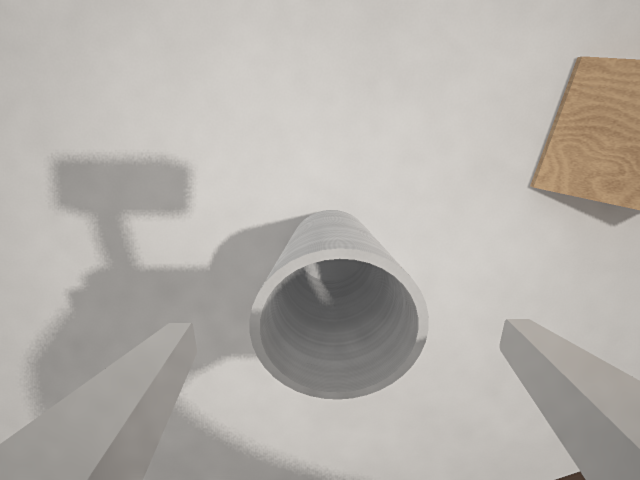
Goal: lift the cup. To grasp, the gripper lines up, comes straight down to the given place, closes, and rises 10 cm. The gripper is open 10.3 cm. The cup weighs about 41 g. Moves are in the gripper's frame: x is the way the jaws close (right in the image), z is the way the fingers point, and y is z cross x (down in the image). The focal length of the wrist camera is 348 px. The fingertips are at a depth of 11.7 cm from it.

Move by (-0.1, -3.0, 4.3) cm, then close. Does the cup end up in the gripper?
No.
